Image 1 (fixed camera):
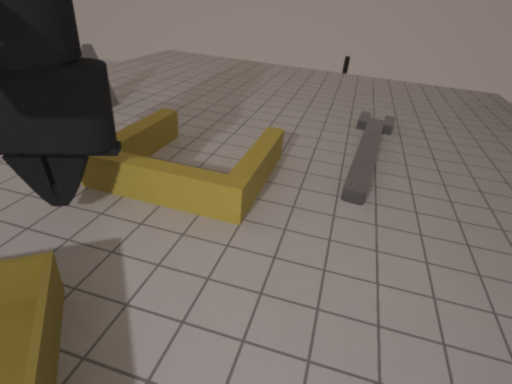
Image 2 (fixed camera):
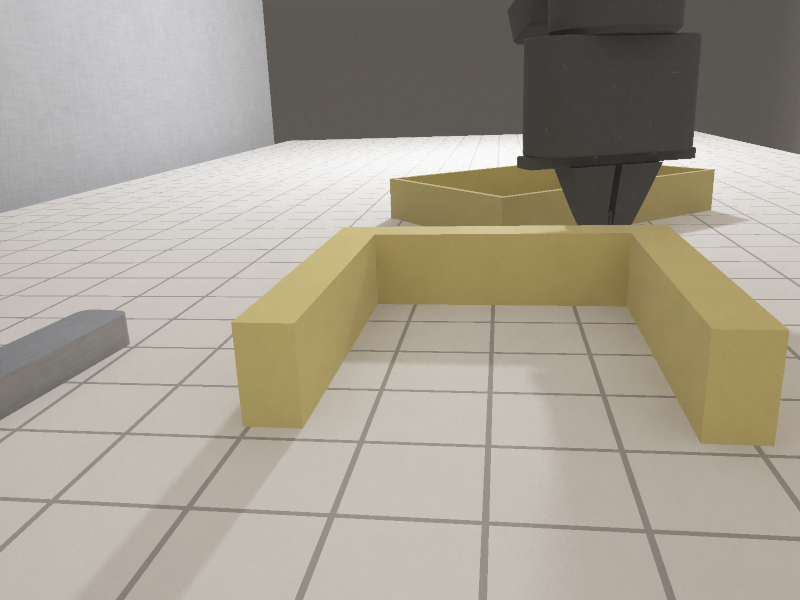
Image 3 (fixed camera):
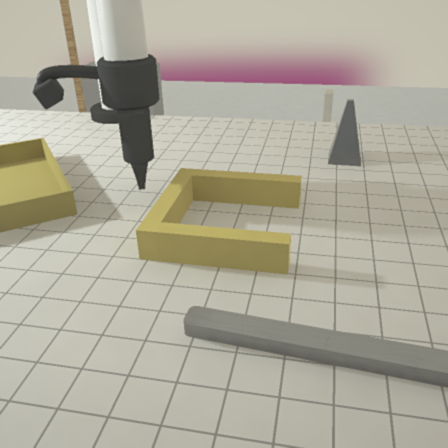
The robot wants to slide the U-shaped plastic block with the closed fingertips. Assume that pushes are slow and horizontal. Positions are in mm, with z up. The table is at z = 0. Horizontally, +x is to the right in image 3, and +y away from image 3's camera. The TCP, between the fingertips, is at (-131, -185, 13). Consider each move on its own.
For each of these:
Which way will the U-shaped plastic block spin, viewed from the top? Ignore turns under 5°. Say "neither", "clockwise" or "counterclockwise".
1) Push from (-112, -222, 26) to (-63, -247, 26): neither
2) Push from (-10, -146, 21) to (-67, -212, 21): counterclockwise
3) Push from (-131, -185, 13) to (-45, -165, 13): clockwise
